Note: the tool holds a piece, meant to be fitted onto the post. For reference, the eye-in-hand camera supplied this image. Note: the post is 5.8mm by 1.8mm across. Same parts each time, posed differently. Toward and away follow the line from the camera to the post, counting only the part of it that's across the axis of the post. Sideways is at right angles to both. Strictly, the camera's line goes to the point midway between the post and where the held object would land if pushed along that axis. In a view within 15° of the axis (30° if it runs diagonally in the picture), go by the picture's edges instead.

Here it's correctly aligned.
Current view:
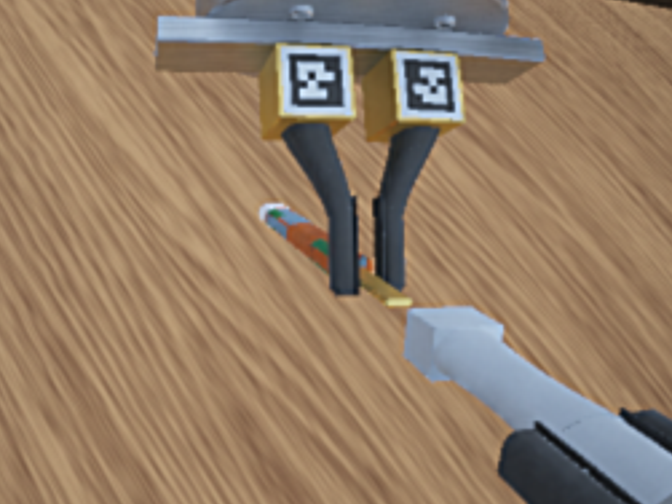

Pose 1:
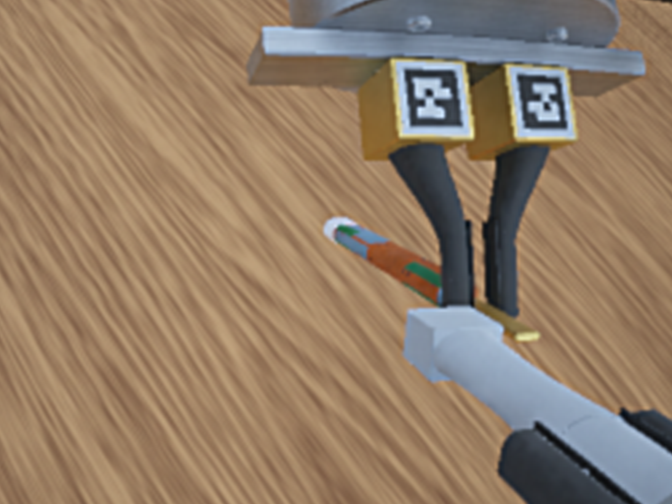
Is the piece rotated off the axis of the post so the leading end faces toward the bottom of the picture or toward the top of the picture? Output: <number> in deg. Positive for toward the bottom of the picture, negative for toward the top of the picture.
0
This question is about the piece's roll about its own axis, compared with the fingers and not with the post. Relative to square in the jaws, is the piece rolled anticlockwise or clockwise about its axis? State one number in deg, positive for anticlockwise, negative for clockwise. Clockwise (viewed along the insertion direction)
0
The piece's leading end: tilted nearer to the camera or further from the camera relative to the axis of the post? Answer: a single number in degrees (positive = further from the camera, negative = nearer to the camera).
0
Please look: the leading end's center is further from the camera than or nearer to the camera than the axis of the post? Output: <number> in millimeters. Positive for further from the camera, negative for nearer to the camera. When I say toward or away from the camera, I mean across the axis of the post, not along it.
-19.9
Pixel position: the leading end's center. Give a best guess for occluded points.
[437, 331]
